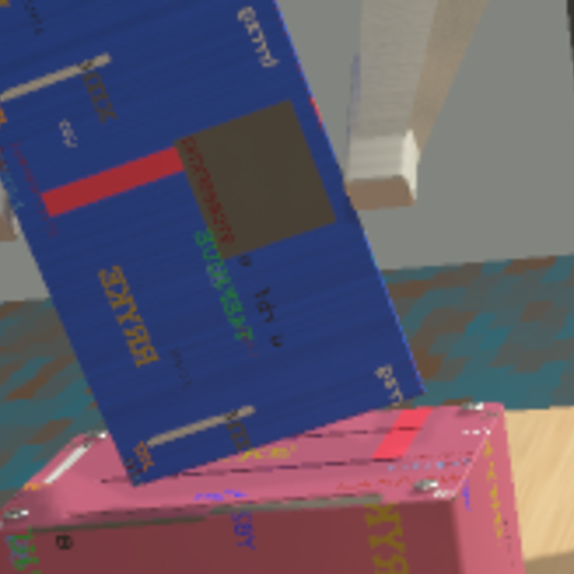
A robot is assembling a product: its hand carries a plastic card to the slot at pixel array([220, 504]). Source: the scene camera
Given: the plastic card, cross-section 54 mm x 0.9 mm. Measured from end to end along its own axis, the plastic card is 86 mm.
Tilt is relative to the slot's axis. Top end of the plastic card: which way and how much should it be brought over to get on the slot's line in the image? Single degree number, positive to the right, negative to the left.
12°
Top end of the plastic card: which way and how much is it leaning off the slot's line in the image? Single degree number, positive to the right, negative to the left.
-12°
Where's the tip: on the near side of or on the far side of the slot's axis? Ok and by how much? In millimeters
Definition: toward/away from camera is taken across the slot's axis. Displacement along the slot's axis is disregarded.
1 mm to the far side
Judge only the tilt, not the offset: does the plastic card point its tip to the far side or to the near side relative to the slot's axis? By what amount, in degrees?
4 deg to the near side
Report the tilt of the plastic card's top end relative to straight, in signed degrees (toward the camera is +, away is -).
-4°
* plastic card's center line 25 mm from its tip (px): [220, 300]
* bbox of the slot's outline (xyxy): [71, 492, 372, 515]
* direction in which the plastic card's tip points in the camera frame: [0.33, 0.87, 0.37]
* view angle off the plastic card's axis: 80 deg
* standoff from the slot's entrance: 9 mm
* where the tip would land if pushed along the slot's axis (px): [286, 491]
